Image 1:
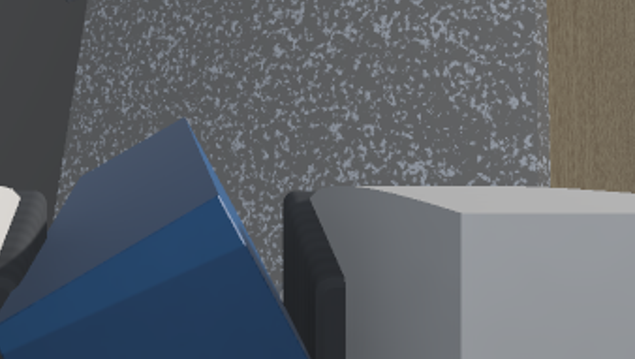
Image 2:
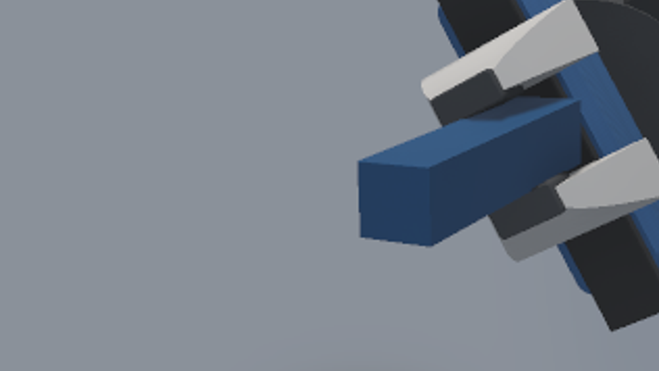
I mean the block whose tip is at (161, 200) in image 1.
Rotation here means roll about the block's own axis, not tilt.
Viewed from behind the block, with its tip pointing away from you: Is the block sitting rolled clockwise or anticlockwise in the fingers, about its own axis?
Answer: Anticlockwise
